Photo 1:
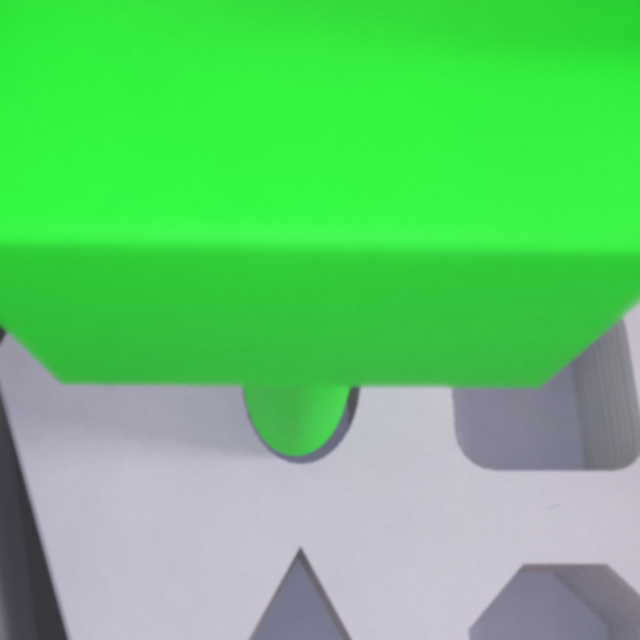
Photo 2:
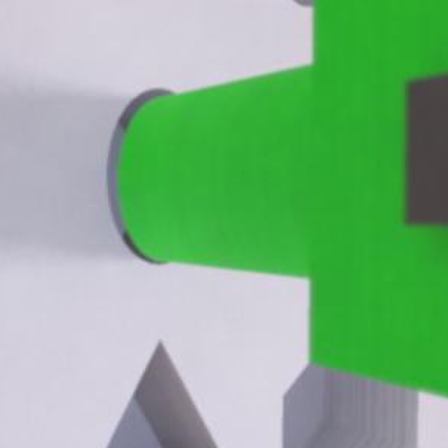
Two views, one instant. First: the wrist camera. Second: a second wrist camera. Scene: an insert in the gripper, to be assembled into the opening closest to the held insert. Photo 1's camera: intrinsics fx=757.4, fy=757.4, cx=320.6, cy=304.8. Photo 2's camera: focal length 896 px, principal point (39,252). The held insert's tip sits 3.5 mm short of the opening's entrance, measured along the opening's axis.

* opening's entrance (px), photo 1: (301,374)
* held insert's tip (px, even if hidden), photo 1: (295,374)
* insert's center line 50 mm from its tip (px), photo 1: (299,296)
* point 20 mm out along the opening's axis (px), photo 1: (303,348)
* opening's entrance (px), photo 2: (159,176)
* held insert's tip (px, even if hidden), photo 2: (161,179)
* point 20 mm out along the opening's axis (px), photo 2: (203,173)
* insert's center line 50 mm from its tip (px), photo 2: (291,173)
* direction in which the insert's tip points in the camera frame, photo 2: [-0.37, -0.05, 0.93]
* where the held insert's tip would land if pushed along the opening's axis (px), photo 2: (154,180)
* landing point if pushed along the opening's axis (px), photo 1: (295,378)
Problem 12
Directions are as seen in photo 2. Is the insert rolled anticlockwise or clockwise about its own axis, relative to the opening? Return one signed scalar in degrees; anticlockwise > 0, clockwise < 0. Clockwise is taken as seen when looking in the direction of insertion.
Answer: 0.0
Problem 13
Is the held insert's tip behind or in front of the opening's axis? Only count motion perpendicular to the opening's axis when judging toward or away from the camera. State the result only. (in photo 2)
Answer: in front
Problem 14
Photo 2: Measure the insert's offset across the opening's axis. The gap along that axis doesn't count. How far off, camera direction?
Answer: 1.5 mm too close to the camera.
